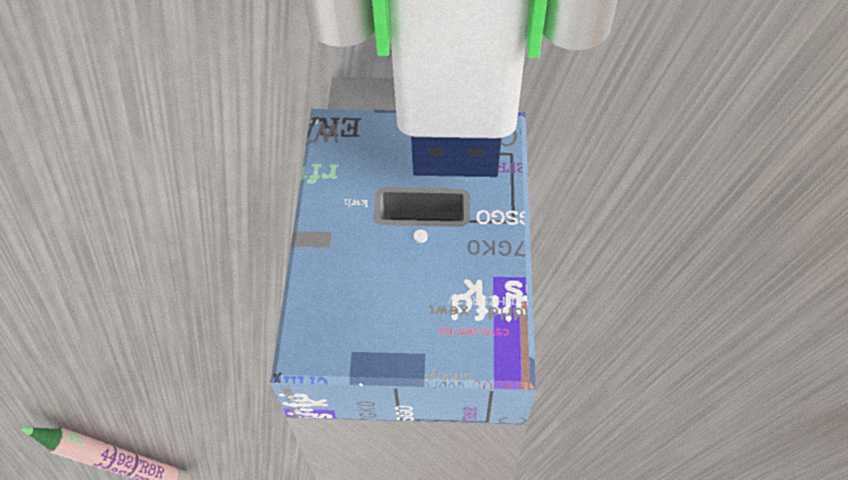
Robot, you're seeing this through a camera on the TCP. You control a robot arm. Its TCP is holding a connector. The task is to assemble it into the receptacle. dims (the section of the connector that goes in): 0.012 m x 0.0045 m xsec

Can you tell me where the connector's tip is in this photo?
(455, 164)
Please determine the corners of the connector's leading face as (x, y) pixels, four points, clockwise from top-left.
(414, 151), (497, 153), (498, 178), (412, 176)
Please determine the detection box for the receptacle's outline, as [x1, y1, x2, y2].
[379, 191, 464, 221]
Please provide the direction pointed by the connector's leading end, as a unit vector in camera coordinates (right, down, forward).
[0.02, 0.53, 0.85]
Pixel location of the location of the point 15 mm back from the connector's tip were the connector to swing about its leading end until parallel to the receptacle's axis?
(457, 92)
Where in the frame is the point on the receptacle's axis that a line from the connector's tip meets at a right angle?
(420, 171)
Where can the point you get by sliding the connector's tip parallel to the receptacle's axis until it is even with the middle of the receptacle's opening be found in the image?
(454, 200)
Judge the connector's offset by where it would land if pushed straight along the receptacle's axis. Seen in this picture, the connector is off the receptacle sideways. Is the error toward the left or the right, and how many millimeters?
Toward the right, 5.0 mm
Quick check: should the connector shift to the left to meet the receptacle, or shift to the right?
It should shift to the left.
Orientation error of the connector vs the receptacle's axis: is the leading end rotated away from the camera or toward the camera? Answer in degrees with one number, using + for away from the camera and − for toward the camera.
0
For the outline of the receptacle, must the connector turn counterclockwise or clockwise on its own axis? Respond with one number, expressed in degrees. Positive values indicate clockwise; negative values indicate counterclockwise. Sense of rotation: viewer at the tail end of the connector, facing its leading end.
0
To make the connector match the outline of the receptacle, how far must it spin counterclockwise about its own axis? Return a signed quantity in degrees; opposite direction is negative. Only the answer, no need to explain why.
0
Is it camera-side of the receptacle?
No.
